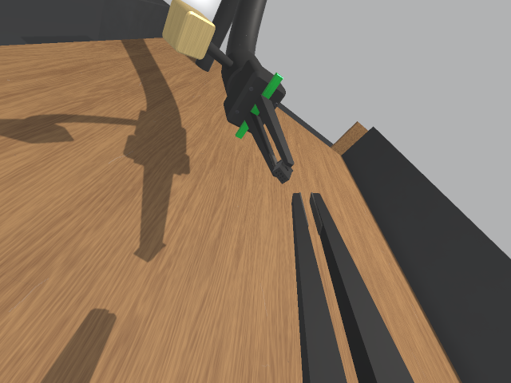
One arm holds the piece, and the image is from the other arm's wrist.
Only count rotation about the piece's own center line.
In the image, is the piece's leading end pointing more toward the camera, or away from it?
Toward
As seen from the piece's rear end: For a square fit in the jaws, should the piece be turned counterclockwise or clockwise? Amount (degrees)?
13° clockwise
